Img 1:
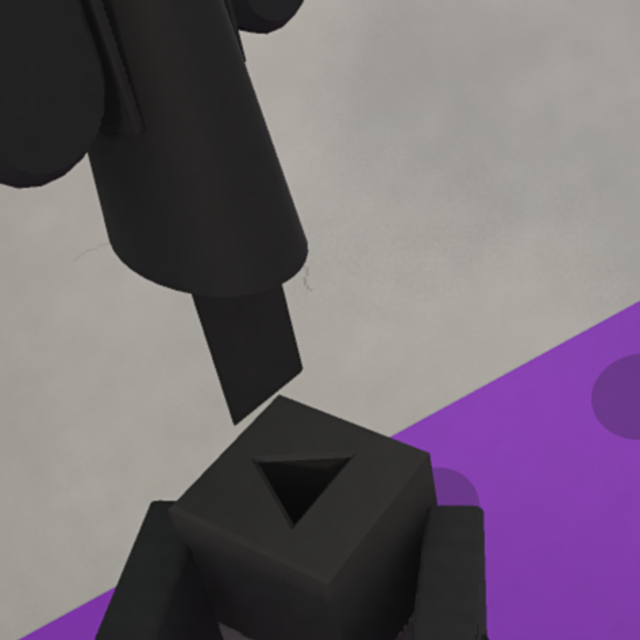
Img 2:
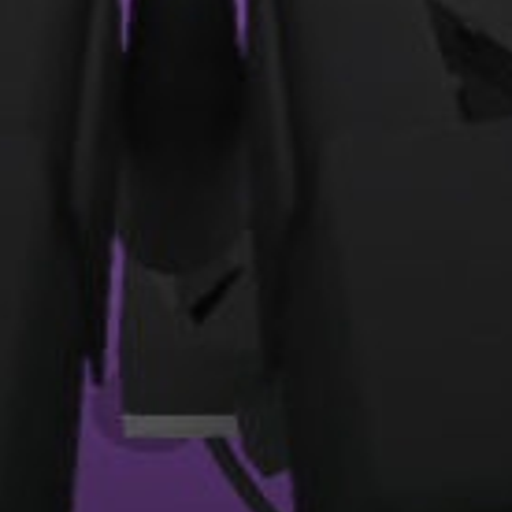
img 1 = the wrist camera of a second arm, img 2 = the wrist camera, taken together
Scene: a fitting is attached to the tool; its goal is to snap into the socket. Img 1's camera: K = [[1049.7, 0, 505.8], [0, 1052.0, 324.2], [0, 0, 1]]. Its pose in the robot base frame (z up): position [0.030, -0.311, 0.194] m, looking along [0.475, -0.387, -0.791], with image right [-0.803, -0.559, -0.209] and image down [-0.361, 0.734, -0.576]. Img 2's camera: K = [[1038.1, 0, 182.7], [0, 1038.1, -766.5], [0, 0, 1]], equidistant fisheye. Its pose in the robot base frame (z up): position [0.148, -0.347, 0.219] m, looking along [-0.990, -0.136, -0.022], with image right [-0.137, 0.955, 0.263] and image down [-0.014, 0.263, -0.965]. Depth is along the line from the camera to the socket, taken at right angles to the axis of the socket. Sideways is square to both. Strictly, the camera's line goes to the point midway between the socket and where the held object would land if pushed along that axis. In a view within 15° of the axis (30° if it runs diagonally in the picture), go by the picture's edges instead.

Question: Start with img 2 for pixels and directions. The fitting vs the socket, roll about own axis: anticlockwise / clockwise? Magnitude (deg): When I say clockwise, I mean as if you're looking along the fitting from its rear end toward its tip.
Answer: 8 degrees clockwise
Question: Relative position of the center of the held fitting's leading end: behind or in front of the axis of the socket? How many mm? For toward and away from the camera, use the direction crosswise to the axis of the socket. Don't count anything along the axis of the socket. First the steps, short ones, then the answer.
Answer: Img 2: tip at [183, 286], socket at [199, 287]
Img 1: tip at [251, 388], socket at [300, 477]
Let g be the gap along the axis, d the offset away from img 2's camera, and s the offset to the right in img 2
s ≈ -1.5 mm
In img 2 it looks 0.2 mm out along the axis: 0.54 g + 0.84 d + 0.01 s = 0.2
In img 1 it looks 8.4 mm out along the axis: 0.68 g - 0.56 d - 0.48 s = 8.4
Solving: g = 7.5 mm, d = -4.6 mm
=> 4.6 mm in front
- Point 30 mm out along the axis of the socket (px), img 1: [219, 187]
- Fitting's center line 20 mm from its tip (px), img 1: [192, 190]
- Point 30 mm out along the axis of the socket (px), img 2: [201, 114]
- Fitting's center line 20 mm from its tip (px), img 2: [182, 169]
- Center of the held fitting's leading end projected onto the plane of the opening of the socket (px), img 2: [183, 321]
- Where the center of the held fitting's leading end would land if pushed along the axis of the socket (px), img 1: [269, 448]
